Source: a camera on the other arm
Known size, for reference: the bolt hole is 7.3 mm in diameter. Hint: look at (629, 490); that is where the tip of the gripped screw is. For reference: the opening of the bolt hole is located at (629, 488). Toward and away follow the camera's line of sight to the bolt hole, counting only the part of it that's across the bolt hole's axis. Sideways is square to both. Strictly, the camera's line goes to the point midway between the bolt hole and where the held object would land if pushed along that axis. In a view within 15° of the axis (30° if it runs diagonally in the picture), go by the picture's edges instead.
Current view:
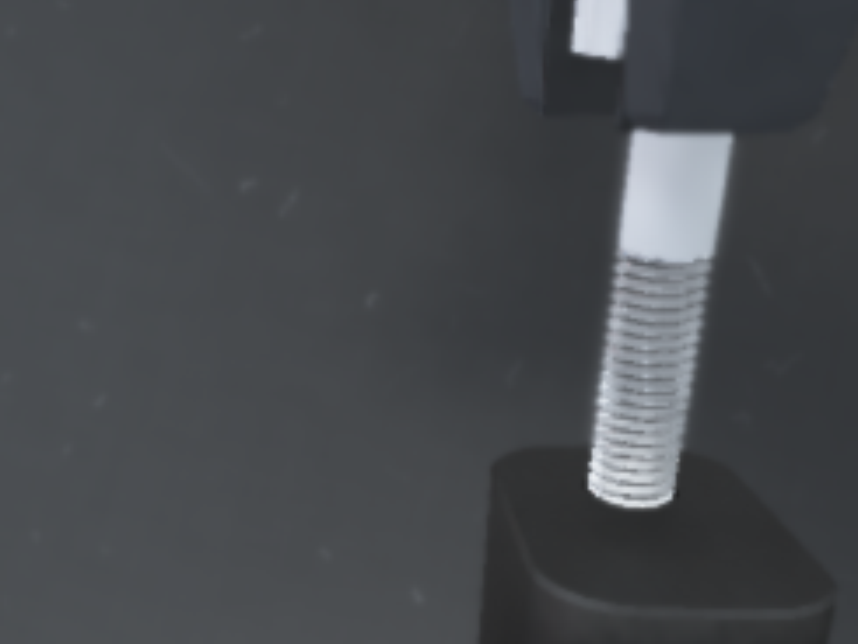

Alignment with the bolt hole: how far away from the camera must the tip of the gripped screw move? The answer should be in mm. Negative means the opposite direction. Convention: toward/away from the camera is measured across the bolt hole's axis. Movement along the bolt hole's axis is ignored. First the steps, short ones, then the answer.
Leading end at (629, 490), bolt hole at (629, 488)
Gap along the axis ≈ 2.7 mm
Pushed straight in, it lands at (625, 524)
Its miss has a component of 36.4 px closer to the camera
Scale that way ≈ 5.08 px/mm
Offset = 36.4 / 5.08 = 7.2 mm
So: 7.2

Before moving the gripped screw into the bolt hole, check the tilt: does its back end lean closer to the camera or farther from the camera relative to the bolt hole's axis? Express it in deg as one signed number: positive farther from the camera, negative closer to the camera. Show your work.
Leading end at (629, 490)
20 mm back along its center line: (670, 210)
If it were straight, that would be at (663, 207)
The difference has a component of 2.4 px closer to the camera
At about 2.28 px/mm, that's 2.4 / 2.28 = 1.1 mm
Its back end leans asin(1.1 / 20) = 3° that way, so its leading end points farther from the camera
So: -3

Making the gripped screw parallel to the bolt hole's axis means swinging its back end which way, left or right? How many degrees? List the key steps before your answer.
Leading end at (629, 490)
20 mm back along its center line: (670, 210)
If it were straight, that would be at (663, 207)
The difference has a component of 7.6 px right
At about 16.44 px/mm, that's 7.6 / 16.44 = 0.5 mm
Its back end leans asin(0.5 / 20) = 1° that way, so its leading end points left
So: 1 degree left

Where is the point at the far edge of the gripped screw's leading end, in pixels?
(631, 474)

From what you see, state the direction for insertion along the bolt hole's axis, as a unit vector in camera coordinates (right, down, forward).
[0.01, 0.94, 0.35]

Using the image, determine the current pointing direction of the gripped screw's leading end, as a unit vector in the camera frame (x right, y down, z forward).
[0.01, 0.91, 0.41]

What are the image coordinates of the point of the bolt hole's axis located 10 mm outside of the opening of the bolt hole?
(644, 364)
